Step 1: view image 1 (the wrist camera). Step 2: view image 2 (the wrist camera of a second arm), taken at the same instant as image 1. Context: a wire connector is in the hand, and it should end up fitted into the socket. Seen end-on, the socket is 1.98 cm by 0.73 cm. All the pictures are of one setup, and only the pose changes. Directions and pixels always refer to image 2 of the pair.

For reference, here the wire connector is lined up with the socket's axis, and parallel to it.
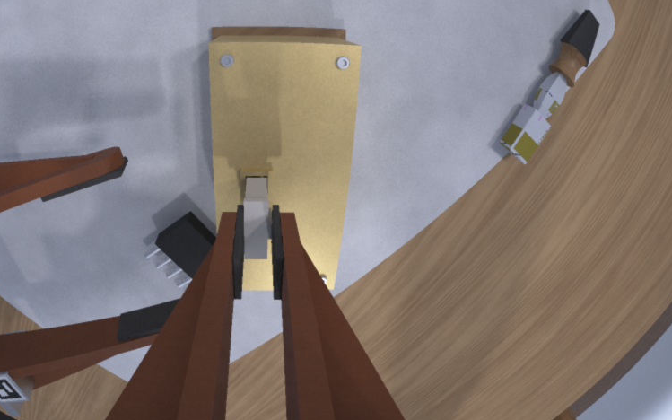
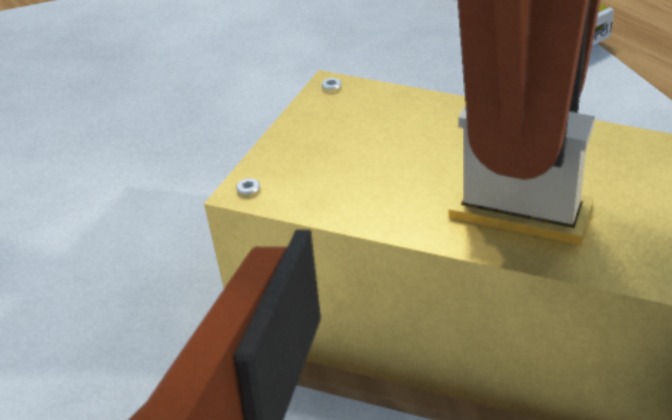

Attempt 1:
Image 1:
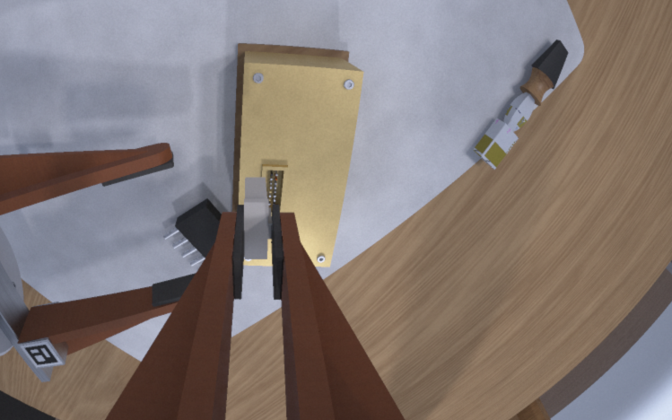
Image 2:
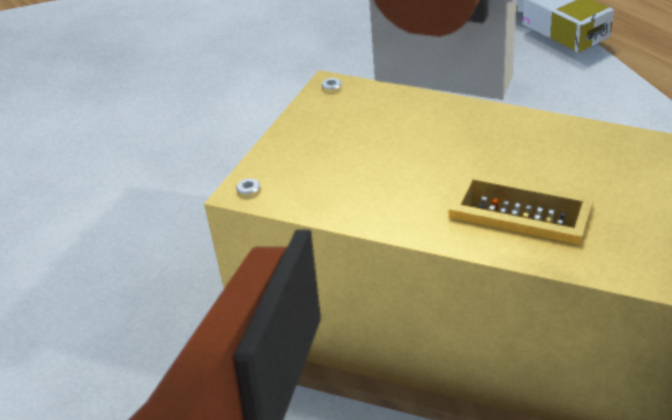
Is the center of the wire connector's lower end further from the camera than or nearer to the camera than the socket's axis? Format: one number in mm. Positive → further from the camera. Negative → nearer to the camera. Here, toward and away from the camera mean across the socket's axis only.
-5.4
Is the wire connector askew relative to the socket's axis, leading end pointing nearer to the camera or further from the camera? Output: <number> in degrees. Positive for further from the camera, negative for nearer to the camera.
0
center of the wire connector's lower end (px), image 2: [444, 80]
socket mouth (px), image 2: [522, 203]
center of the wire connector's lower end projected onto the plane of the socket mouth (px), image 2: [445, 222]
